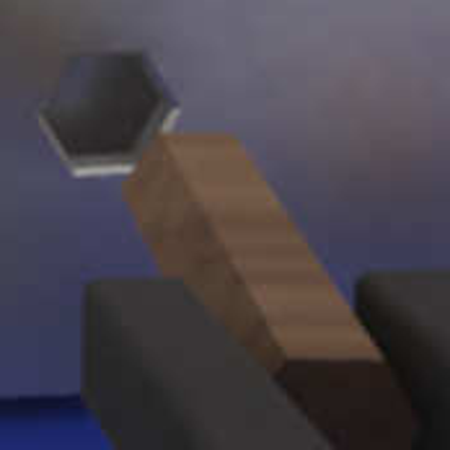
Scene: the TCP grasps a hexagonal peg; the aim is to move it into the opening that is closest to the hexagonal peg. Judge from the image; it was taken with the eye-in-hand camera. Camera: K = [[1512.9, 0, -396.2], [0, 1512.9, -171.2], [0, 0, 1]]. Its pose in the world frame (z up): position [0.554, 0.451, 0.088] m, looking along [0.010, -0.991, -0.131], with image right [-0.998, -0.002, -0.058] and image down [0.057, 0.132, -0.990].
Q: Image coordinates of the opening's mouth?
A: (108, 113)

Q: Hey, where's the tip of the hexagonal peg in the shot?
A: (191, 188)

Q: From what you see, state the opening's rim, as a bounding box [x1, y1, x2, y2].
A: [46, 56, 171, 169]

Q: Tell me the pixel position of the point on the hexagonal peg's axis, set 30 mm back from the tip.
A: (305, 388)

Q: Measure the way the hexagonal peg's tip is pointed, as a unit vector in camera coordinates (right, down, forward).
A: [0.09, -0.28, 0.96]

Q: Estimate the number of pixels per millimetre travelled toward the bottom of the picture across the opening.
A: 9.3

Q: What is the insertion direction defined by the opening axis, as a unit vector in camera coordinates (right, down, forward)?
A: [0.00, -0.13, 0.99]

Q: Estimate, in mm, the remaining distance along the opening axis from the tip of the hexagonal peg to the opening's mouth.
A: 15.9 mm

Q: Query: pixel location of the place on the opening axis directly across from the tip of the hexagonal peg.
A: (164, 167)

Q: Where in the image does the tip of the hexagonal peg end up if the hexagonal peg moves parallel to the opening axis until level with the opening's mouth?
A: (133, 132)

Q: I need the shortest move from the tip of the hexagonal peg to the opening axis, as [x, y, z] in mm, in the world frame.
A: [2.6, 0.0, 2.2]

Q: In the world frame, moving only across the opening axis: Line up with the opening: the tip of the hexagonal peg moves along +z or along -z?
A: +z

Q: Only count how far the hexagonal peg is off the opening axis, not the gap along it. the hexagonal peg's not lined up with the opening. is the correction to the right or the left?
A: to the left

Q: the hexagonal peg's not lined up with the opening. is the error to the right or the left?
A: to the right

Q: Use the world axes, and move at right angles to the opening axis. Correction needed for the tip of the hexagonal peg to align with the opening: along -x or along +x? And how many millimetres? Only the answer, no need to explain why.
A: +x, 2.6 mm

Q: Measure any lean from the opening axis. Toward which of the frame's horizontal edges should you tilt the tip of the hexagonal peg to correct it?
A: Toward the bottom edge

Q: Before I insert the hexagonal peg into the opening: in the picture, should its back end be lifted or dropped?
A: Lifted

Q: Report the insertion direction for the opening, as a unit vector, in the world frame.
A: [0.00, -1.00, 0.00]

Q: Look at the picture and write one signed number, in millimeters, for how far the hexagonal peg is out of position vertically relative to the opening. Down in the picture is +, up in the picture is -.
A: +2.0 mm

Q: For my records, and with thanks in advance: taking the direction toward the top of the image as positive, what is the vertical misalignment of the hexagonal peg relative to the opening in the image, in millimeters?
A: -2.0 mm
